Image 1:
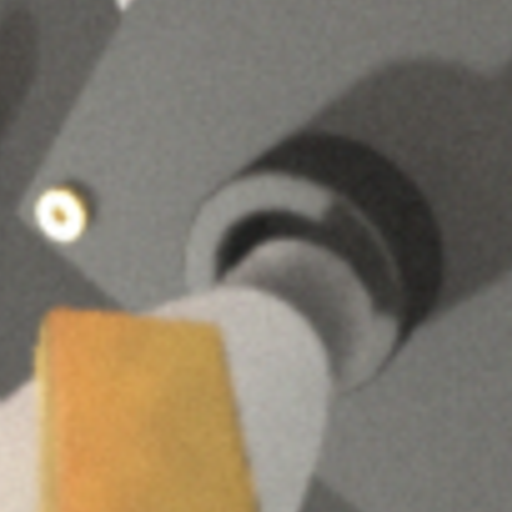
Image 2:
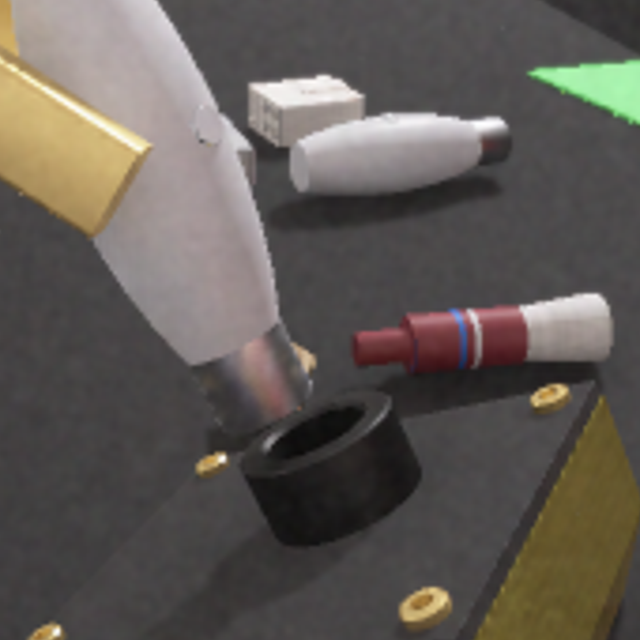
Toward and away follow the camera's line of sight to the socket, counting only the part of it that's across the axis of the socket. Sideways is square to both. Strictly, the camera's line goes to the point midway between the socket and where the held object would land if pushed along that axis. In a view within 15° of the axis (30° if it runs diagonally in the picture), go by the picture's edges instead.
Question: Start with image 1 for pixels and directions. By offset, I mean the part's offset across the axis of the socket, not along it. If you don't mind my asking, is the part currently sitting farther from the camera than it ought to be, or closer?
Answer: closer
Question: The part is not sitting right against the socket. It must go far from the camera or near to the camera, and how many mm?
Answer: Far from the camera, by 3.7 mm.
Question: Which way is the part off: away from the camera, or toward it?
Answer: toward
